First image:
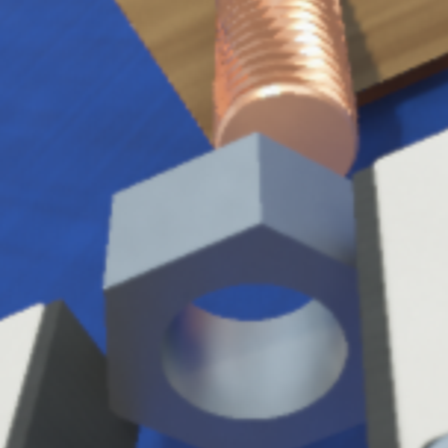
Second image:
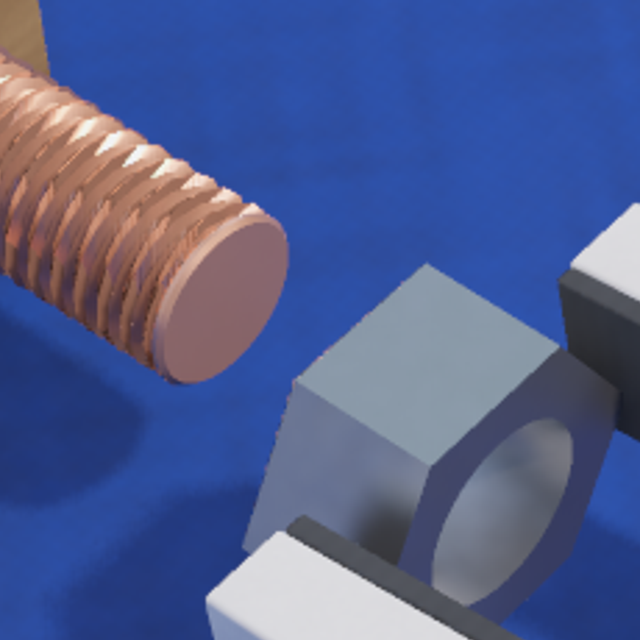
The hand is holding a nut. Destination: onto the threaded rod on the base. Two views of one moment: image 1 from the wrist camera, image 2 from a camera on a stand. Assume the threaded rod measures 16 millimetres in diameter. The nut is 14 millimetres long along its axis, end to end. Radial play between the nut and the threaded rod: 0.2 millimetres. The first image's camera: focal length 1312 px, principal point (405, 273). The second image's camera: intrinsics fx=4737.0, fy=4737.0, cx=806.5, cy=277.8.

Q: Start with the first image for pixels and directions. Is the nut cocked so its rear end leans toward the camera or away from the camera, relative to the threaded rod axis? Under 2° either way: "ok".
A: ok

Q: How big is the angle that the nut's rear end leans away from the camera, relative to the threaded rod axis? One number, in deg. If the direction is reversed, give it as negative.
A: 0

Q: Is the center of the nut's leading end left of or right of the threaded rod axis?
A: left

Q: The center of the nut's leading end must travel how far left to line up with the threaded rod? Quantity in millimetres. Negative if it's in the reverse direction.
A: -4.1
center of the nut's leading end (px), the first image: (251, 258)
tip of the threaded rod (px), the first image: (287, 149)
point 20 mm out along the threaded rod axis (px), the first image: (295, 267)
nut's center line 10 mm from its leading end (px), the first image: (253, 327)
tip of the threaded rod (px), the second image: (226, 303)
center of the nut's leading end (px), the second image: (368, 427)
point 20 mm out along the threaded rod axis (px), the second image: (416, 423)
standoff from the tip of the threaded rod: 18.5 mm
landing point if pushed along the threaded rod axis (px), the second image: (192, 315)
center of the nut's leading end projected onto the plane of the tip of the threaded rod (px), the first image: (248, 149)
